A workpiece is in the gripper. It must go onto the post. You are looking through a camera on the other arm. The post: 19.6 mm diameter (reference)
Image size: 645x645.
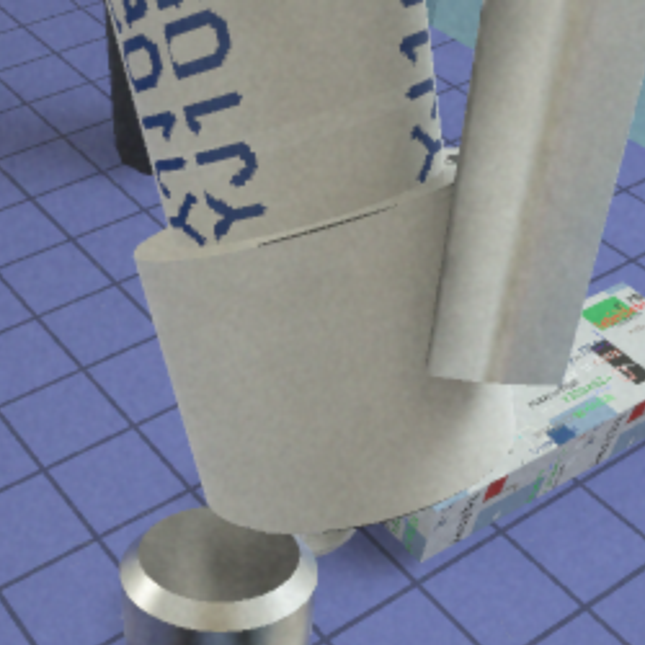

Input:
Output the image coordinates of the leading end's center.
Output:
(354, 458)
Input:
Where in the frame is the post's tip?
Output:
(219, 551)
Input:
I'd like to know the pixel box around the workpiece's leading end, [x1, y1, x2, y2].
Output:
[207, 395, 514, 535]
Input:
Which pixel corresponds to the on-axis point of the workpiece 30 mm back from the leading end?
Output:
(285, 107)
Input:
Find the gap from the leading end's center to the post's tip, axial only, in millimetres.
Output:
7.7 mm
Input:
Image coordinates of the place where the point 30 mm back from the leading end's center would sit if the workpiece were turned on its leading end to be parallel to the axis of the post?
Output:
(400, 99)
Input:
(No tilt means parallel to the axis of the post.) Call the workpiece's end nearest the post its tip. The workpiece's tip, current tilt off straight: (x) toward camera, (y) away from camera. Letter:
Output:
x
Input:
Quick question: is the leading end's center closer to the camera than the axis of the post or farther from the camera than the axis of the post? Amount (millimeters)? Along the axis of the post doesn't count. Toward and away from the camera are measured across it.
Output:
Farther, 5.9 mm
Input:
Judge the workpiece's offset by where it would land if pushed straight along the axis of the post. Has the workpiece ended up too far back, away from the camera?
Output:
Yes
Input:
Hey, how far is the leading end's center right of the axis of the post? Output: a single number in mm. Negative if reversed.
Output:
12.4
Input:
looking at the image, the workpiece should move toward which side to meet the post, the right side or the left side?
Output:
the left side
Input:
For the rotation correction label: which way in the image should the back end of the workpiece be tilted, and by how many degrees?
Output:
Right, 16°
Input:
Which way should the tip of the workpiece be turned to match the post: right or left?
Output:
Left
